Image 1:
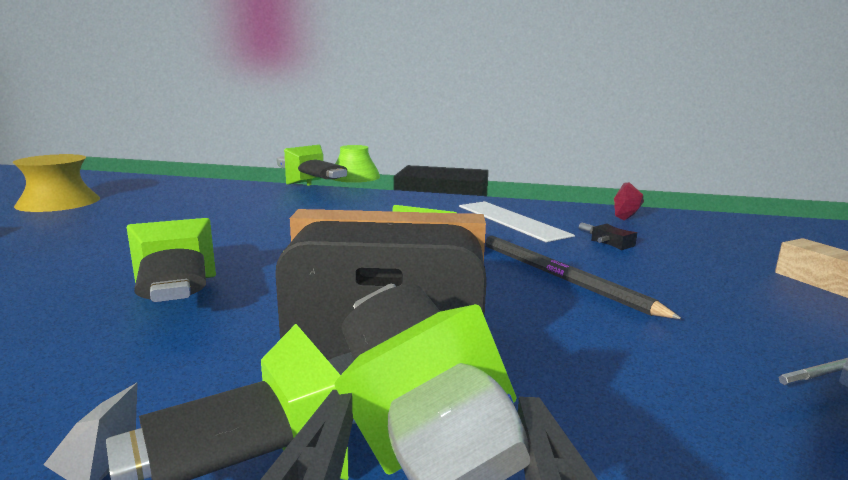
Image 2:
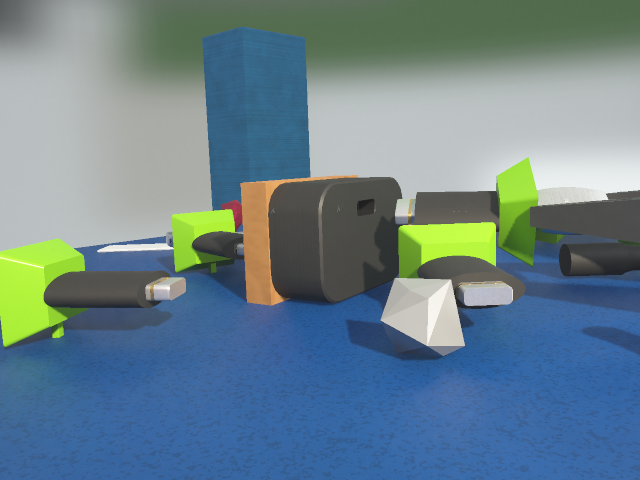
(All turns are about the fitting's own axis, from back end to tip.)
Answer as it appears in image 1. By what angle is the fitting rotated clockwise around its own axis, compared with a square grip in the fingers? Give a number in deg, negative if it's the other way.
-23
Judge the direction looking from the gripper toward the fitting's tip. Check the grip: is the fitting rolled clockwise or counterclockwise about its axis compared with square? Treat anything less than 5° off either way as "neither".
counterclockwise
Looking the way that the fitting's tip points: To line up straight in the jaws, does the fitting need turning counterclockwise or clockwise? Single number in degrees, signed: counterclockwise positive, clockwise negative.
-23
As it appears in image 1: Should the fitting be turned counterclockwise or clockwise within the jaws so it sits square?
clockwise
